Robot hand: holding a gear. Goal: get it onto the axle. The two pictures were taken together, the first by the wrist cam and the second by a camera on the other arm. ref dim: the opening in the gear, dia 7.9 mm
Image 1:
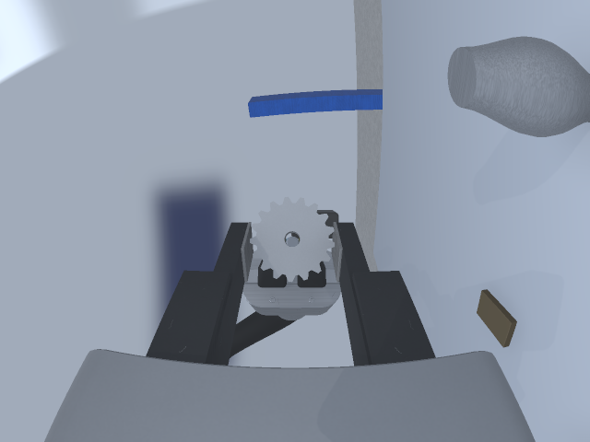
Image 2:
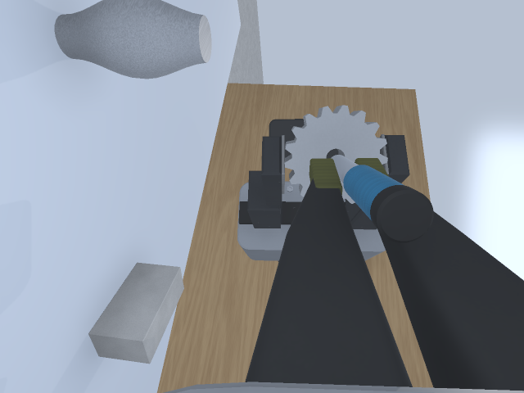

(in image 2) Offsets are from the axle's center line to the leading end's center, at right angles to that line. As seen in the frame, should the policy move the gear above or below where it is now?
Below
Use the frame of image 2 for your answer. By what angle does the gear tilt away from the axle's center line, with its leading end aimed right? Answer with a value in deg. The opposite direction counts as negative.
-1
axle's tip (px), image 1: (292, 243)
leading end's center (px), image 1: (292, 239)
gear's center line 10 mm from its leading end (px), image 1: (292, 239)
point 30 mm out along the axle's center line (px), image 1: (292, 241)
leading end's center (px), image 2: (335, 158)
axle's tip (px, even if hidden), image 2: (337, 163)
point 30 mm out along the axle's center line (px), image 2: (326, 155)
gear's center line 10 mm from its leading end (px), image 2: (332, 155)
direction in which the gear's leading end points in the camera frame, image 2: [-0.07, 0.24, -0.97]
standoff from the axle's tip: 5.6 mm
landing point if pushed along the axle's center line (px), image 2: (337, 159)
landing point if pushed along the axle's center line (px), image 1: (292, 240)
